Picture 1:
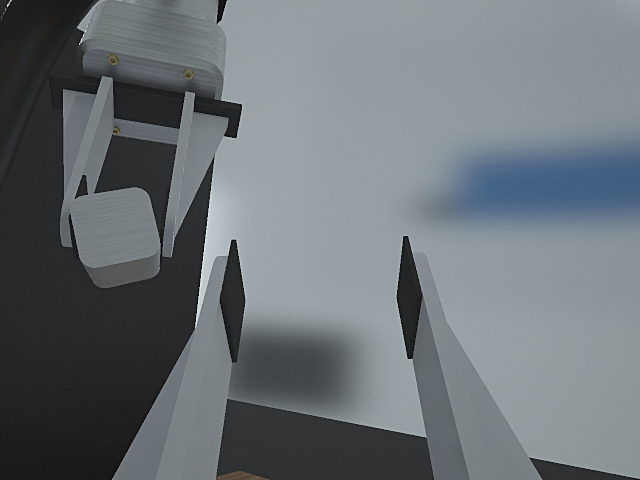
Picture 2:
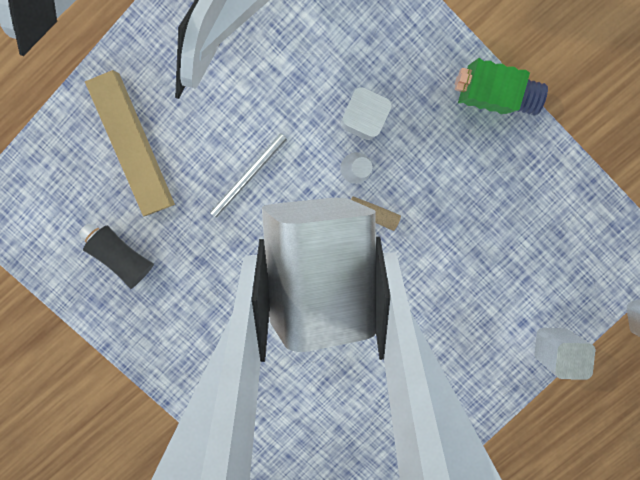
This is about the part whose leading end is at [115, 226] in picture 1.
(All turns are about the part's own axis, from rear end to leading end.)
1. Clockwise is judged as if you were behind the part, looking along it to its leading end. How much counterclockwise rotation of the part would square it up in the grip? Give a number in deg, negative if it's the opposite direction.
19
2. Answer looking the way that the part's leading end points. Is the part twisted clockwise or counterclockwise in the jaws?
clockwise
